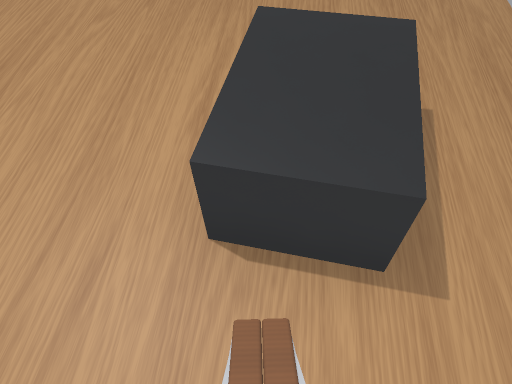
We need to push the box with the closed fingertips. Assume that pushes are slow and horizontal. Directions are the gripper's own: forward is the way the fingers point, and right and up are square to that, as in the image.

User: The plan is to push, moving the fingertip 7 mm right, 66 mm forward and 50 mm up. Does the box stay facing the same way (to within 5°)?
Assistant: No

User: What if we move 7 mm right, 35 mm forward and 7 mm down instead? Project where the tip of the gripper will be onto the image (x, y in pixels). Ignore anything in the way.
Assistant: [277, 298]

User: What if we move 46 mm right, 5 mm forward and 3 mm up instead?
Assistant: [414, 317]

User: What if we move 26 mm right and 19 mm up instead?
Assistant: [352, 280]

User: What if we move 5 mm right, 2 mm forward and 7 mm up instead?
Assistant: [276, 314]

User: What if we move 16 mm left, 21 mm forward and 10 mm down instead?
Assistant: [216, 328]

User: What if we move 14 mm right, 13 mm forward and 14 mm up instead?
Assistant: [303, 275]
